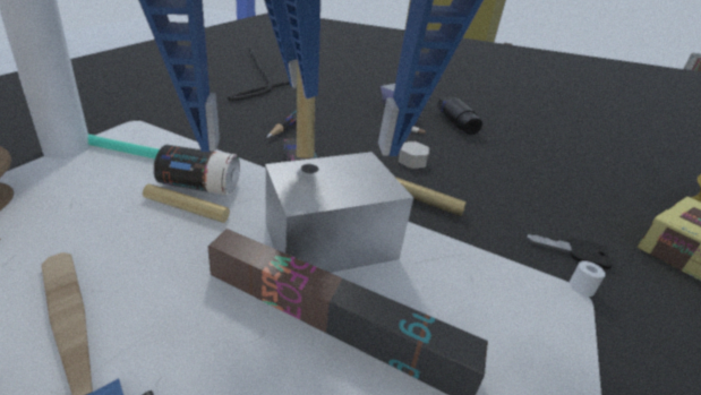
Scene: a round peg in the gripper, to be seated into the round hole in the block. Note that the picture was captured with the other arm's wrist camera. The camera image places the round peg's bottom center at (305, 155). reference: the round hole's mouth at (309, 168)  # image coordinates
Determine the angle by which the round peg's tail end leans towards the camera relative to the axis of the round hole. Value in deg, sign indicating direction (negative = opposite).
-17
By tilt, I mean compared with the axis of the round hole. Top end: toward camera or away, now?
away
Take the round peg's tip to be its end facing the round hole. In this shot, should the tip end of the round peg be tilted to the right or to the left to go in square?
It should be tilted to the left.
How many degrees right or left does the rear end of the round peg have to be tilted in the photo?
3° right.
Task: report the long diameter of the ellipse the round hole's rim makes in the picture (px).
19
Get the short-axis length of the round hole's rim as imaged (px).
10
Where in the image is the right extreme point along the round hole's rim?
(319, 169)
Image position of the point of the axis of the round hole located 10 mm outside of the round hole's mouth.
(310, 155)
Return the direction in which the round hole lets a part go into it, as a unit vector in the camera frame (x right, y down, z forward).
[-0.03, 0.88, 0.47]
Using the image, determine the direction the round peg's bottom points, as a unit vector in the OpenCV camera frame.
[0.00, 0.98, 0.19]
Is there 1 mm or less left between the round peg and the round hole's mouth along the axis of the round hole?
No
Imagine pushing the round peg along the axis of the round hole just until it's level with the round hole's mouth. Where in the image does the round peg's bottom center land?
(304, 167)
